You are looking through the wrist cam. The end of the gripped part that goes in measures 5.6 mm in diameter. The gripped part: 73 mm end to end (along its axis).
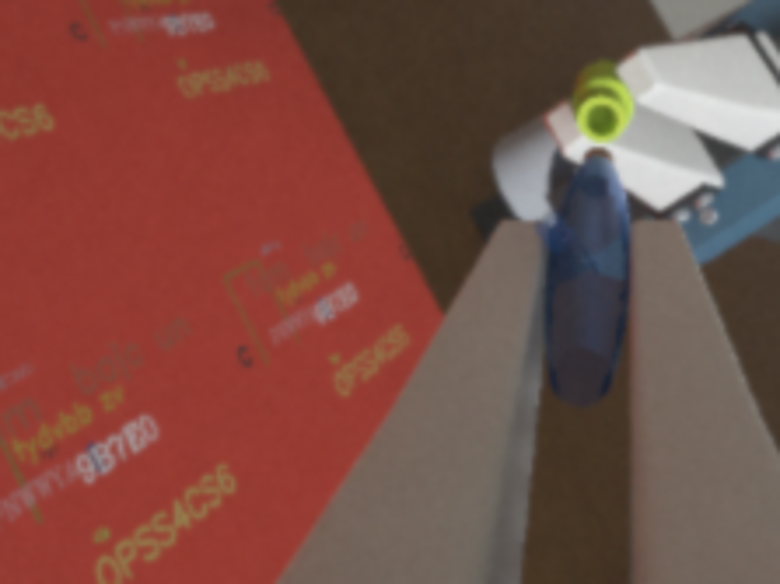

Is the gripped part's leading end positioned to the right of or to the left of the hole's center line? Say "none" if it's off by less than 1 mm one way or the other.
none
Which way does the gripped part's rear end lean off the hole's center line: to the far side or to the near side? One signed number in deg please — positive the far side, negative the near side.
0
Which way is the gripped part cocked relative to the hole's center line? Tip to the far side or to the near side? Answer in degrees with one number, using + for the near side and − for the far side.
0
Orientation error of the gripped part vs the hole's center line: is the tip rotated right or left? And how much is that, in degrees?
0°
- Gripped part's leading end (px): (598, 161)
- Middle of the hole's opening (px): (601, 120)
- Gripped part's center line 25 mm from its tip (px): (593, 214)
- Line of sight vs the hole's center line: 16°
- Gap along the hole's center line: 25 mm
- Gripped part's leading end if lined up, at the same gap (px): (598, 161)
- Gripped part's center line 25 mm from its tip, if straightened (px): (593, 214)
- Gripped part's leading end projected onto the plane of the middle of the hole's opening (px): (601, 120)
